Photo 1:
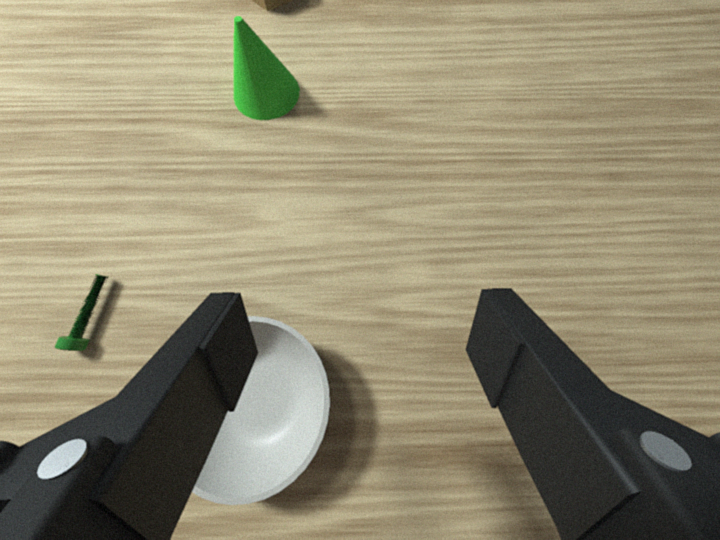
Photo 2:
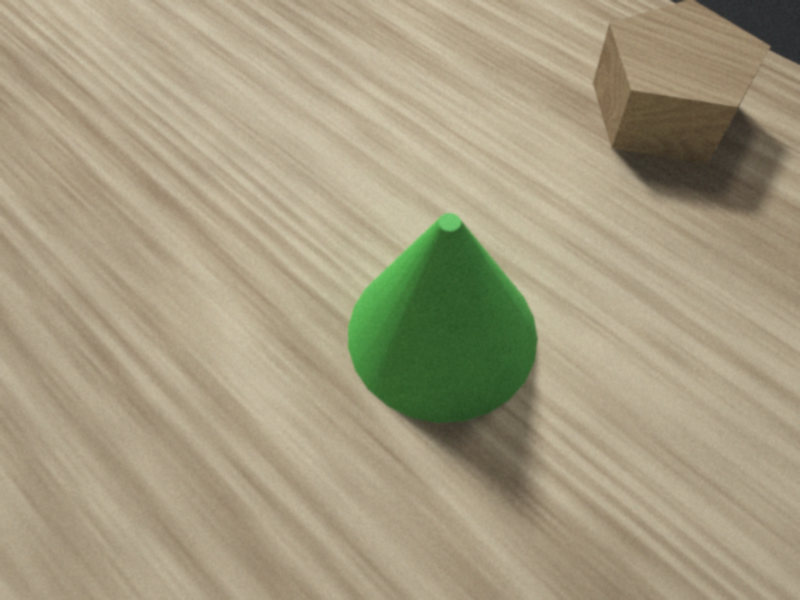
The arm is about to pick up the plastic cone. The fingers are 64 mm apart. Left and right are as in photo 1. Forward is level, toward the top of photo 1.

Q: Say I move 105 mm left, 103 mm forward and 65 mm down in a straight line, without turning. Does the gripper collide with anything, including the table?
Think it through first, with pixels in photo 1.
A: Path of the gripper's tip: [361, 322] to [191, 159]
Height above the table: 116 mm to 52 mm
Nothing is in the way.
Answer: No
